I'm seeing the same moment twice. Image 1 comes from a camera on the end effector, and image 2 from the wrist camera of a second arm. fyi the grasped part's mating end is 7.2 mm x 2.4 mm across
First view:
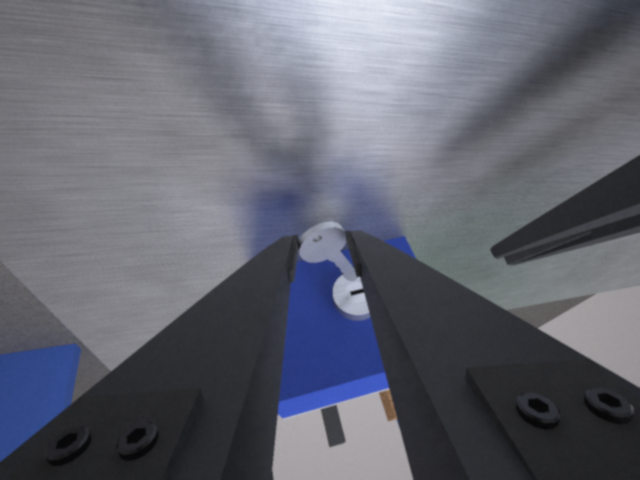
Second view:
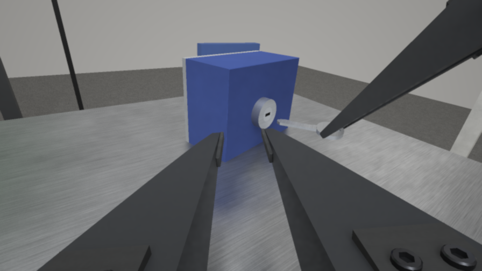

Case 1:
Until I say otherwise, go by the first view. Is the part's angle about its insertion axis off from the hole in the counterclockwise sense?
Yes.
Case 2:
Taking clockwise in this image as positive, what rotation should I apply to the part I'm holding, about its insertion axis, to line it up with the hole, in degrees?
+8°
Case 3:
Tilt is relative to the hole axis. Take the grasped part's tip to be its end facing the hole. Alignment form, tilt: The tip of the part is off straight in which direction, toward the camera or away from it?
The tip is off straight by 9° away from the camera.
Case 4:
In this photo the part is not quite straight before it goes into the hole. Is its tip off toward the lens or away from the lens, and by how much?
Away from the lens, 9°
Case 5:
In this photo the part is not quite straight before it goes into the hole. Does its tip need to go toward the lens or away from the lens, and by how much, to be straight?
Toward the lens, 9°
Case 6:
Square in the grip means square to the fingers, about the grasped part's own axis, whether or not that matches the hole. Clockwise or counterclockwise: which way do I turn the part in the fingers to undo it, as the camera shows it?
clockwise
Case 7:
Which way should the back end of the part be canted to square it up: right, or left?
It should be canted right.
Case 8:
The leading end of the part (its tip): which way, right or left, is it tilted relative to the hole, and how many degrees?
Right, 20°
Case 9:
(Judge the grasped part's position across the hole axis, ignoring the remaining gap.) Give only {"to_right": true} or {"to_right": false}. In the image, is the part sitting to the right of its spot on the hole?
{"to_right": false}
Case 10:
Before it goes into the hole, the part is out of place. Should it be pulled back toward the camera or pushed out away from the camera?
Pulled back
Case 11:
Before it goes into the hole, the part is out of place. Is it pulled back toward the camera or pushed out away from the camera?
Pushed out
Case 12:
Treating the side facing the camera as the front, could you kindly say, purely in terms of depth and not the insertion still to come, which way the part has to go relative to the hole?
Toward the front
